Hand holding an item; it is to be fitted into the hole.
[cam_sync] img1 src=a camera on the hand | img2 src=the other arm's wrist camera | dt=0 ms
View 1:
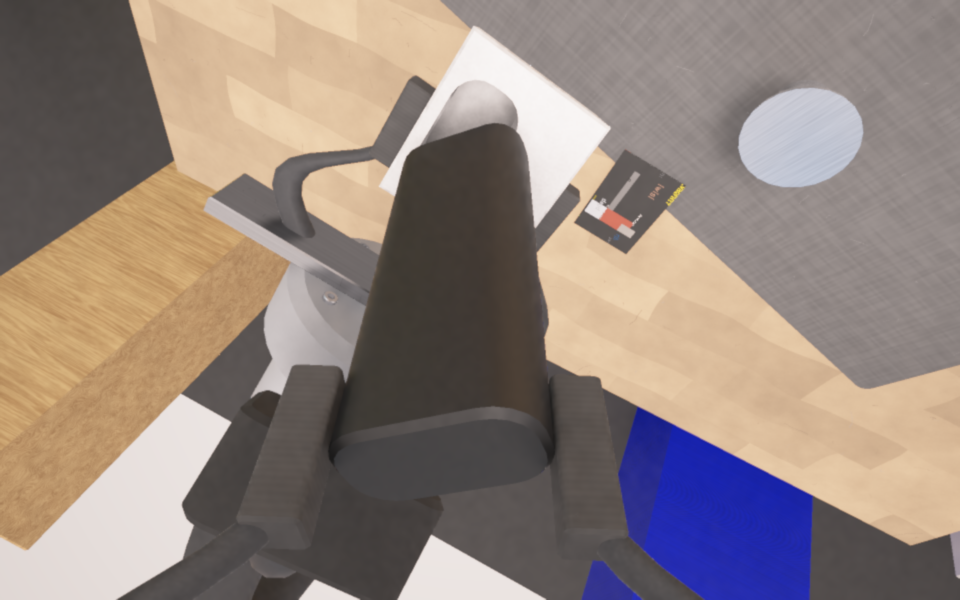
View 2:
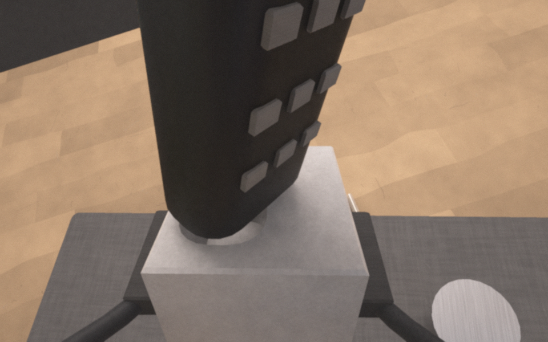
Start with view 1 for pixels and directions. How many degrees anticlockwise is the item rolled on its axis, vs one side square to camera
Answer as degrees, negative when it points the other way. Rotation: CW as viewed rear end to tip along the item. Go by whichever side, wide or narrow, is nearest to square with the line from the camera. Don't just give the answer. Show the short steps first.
Across its tip, its midline runs from x=412, y=181 to x=521, y=148
Square to the camera, that would run from x=407, y=159 to x=523, y=171
So it's rolled about 25° anticlockwise
So: +25
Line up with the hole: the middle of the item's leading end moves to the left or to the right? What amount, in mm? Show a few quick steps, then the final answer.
Tip at x=465, y=165, hole at x=464, y=144
Gap along the axis ≈ 5.7 mm
Pushed straight in, it lands at x=467, y=161
Its miss has a component of 2.7 px to the right
Scale that way ≈ 3.76 px/mm
Offset = 2.7 / 3.76 = 0.7 mm
So: Left, 0.7 mm
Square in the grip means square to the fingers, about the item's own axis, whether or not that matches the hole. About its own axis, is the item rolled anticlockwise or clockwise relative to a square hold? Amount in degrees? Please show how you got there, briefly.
Across its tip, its midline runs from x=412, y=181 to x=521, y=148
Square in the fingers, that would run from x=407, y=163 to x=523, y=167
So it's rolled about 21° anticlockwise
So: Anticlockwise, 21°
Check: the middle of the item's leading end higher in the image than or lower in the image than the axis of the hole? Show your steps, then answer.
Tip at x=465, y=165, hole at x=464, y=144
Gap along the axis ≈ 5.7 mm
Pushed straight in, it lands at x=467, y=161
Its miss has a component of 16.3 px toward the bottom of the picture
Scale that way ≈ 3.84 px/mm
Offset = 16.3 / 3.84 = 4.2 mm
So: Lower
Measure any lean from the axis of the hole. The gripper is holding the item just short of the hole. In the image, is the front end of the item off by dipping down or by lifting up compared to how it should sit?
up
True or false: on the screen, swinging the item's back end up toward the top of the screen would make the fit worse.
False
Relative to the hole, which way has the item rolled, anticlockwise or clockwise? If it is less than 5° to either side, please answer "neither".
Clockwise
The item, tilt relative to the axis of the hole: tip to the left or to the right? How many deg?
Left, 1°
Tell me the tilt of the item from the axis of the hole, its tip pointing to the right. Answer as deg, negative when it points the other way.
-1
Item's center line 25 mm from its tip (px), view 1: x=460, y=220
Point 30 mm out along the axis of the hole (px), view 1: x=454, y=169
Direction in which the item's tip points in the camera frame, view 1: [0.02, -0.67, 0.74]
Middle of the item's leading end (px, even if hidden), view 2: x=237, y=183
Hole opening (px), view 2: x=228, y=194
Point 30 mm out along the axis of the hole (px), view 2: x=214, y=71
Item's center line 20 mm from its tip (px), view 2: x=246, y=112
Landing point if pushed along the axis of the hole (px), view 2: x=239, y=202
